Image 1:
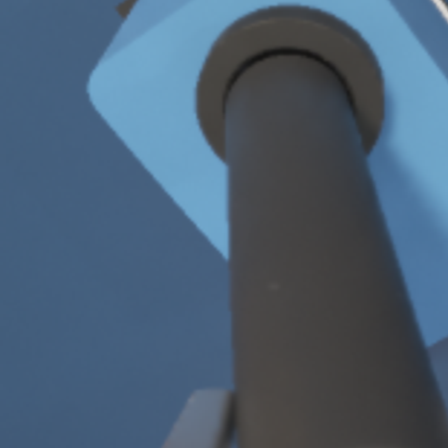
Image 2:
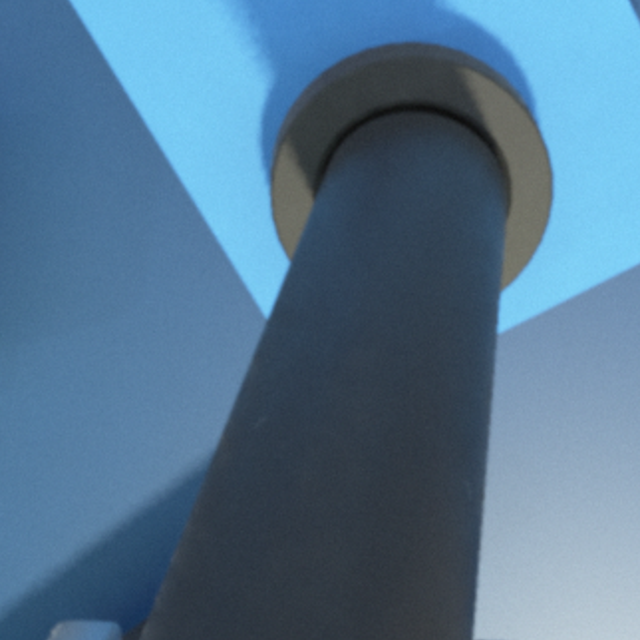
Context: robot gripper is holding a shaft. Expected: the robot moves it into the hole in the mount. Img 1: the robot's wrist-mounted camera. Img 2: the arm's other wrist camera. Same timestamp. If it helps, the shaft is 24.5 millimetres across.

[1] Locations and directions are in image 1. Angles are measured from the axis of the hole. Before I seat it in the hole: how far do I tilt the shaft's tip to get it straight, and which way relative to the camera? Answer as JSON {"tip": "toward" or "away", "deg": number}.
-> {"tip": "toward", "deg": 5}

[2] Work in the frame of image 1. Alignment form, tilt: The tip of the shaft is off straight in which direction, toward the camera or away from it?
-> The tip is off straight by 5° away from the camera.

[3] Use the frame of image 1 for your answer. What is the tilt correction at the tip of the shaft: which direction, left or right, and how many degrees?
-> Right, 8°
